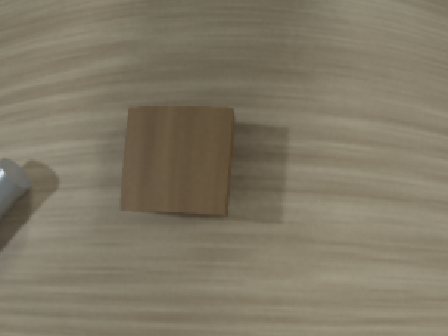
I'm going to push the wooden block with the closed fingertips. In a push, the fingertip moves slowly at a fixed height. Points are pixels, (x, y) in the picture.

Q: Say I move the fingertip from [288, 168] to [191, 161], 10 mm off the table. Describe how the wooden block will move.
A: It slides along with almost no turn.

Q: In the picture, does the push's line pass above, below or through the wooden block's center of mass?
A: Through it

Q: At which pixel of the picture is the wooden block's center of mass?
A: [180, 162]

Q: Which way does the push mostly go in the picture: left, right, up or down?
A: left
